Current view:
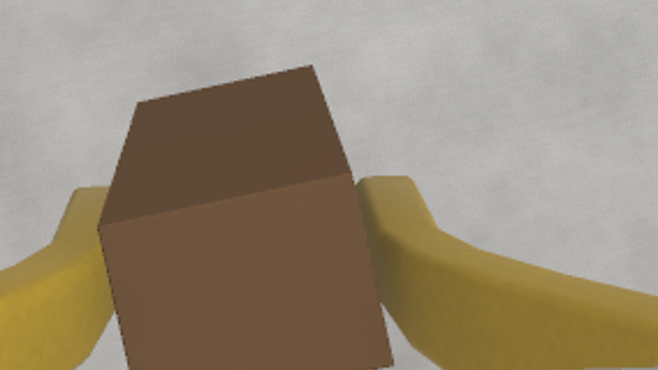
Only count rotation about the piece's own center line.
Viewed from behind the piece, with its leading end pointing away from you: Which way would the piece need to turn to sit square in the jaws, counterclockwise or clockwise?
clockwise
